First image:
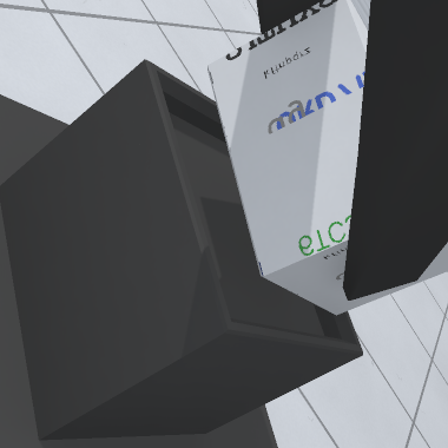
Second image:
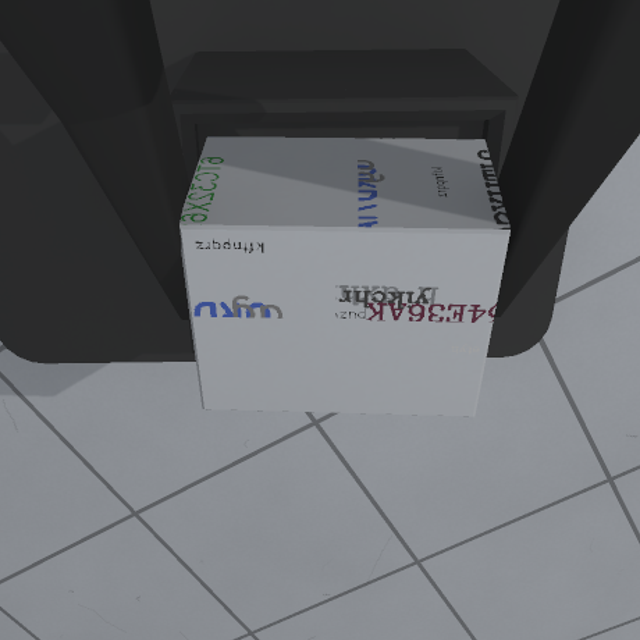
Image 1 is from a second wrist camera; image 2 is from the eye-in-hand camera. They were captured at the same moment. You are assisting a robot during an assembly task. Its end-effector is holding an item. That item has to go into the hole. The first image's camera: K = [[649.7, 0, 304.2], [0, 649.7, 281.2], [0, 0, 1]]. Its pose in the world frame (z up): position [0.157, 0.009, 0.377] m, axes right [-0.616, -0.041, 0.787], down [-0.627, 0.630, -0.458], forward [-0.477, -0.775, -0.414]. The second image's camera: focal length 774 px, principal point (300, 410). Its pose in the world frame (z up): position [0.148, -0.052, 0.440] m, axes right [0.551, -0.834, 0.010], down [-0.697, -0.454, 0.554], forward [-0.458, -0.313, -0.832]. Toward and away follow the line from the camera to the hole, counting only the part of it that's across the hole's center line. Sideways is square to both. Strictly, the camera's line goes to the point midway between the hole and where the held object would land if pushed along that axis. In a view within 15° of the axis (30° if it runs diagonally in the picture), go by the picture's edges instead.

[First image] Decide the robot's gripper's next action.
Tilt the item's tail end 8° up in the image and 6° towards the camera, pivoting on its leading end. Shift the item 2.3 mm away from the camera. Then guide it straight in.

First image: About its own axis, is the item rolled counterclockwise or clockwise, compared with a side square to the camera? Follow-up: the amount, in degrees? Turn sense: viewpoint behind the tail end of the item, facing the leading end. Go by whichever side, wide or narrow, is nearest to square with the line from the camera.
Clockwise, 30°
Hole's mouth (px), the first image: (263, 215)
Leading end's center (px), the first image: (273, 198)
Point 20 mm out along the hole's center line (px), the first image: (362, 150)
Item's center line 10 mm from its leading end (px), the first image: (329, 171)
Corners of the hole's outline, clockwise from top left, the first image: (166, 82), (281, 150), (349, 335), (236, 312)
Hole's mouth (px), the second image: (340, 237)
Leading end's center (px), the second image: (342, 230)
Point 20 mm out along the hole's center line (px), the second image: (348, 296)
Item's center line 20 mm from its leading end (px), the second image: (340, 314)
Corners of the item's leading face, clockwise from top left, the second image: (207, 135), (484, 138), (457, 312), (224, 307)
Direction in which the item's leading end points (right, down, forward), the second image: [0.05, -0.68, 0.73]
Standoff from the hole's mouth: 4.3 mm
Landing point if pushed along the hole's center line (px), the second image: (340, 220)
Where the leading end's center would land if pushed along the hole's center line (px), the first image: (253, 211)

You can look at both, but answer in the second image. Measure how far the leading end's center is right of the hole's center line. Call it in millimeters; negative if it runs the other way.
0.4
